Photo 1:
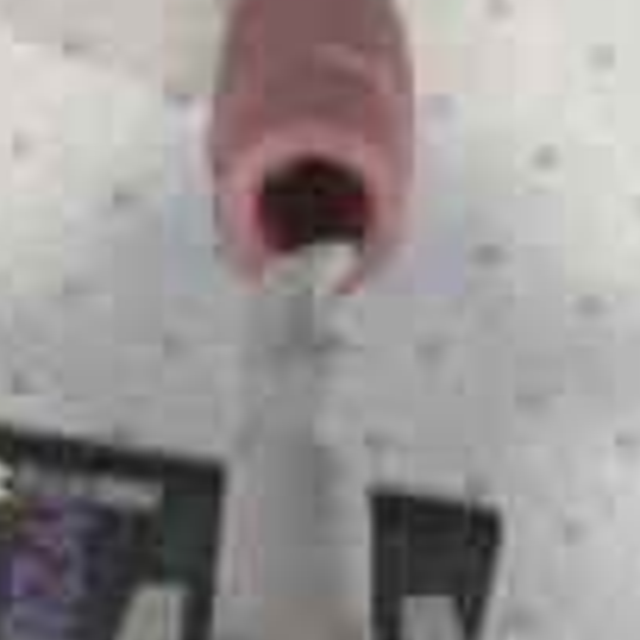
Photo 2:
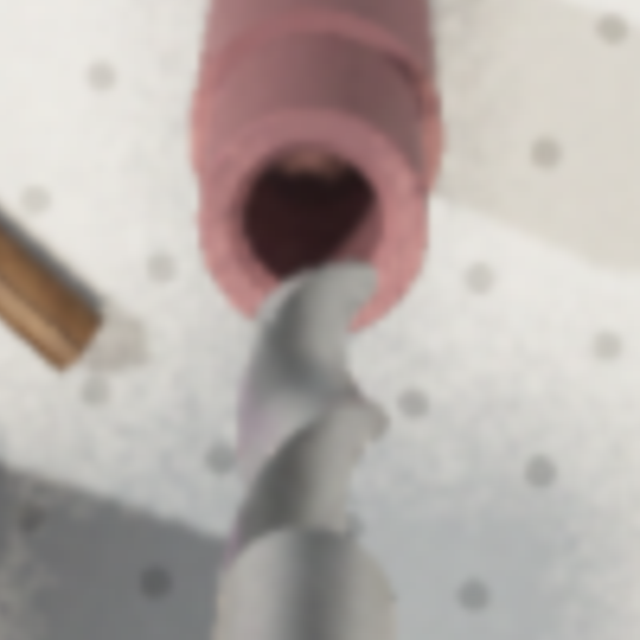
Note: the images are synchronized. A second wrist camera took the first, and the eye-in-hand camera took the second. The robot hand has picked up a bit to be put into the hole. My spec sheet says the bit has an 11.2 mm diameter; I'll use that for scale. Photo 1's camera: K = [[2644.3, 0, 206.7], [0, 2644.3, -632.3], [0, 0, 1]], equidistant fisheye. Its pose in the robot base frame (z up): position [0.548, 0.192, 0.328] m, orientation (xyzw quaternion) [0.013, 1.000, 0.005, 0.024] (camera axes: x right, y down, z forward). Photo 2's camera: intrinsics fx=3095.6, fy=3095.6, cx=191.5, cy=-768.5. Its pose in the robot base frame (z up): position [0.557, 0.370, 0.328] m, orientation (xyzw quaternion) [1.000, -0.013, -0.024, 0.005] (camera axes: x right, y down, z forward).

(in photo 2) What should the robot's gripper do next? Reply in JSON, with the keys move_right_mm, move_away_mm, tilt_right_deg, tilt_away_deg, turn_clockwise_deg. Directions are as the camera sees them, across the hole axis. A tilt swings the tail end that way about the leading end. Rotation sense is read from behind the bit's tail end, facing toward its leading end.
{"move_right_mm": -0.4, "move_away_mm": -0.1, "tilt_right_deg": 0, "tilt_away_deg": 0, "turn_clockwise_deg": 0}
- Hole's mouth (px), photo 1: x=310, y=214
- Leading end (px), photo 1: x=304, y=272
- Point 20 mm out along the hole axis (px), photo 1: x=308, y=280
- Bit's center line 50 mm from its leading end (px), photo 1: x=297, y=481
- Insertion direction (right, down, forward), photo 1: [0.05, -0.01, 1.00]
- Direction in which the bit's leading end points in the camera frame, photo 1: [0.05, 0.00, 1.00]
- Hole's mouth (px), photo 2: x=313, y=225
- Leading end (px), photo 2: x=315, y=302
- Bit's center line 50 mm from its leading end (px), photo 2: x=307, y=587
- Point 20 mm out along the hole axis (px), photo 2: x=310, y=309
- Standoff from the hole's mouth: 18 mm
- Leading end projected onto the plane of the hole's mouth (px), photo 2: x=317, y=226
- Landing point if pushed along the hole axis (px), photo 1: x=306, y=213
